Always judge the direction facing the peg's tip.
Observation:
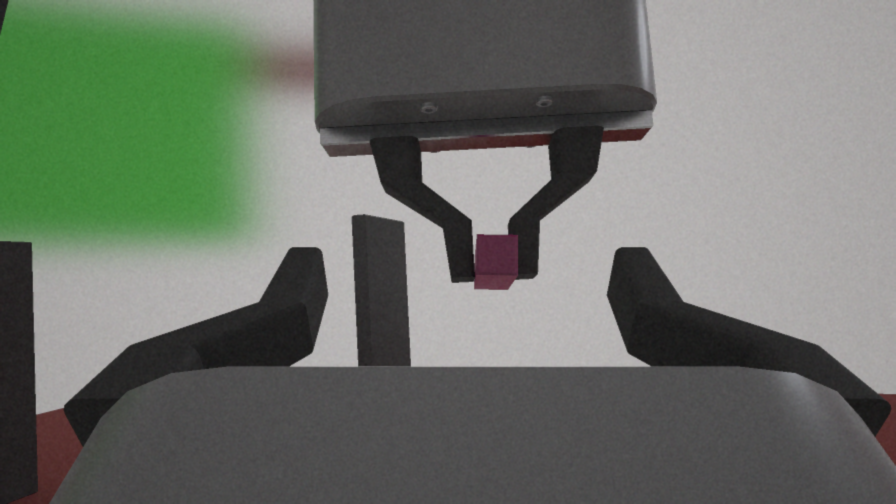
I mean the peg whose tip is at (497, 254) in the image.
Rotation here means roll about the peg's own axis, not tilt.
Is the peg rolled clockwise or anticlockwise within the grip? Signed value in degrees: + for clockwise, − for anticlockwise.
4
